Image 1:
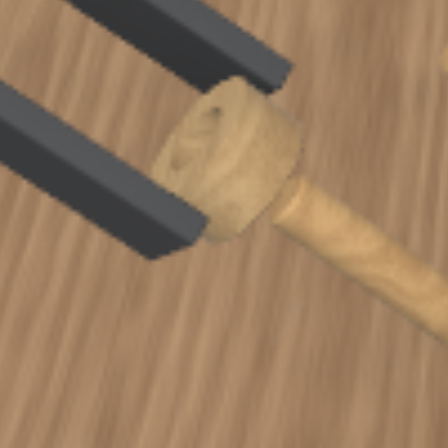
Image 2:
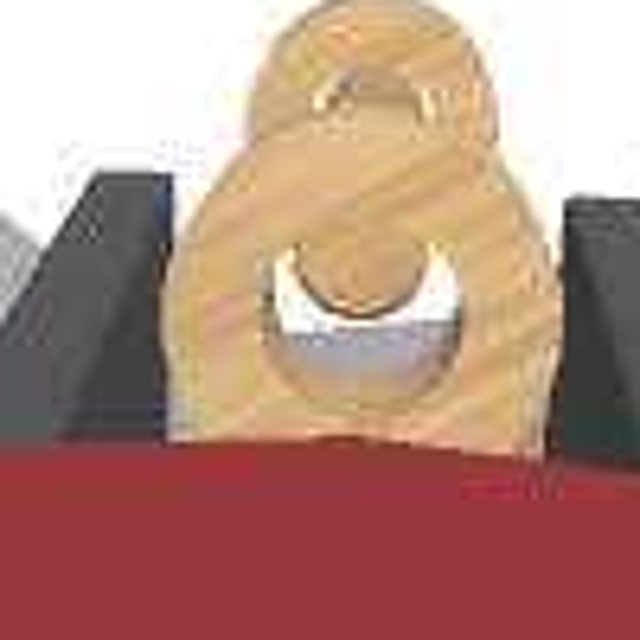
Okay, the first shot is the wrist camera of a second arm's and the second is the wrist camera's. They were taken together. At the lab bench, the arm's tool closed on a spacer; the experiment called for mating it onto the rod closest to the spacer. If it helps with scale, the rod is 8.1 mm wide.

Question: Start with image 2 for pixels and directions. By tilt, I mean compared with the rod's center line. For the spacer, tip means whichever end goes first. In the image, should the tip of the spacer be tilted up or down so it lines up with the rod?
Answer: up
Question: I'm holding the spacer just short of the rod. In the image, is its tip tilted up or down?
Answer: Down
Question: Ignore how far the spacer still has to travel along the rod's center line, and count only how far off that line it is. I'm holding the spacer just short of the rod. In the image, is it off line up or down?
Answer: down
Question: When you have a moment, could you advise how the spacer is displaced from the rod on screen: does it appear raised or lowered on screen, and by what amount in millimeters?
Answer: Lowered, 0.8 mm
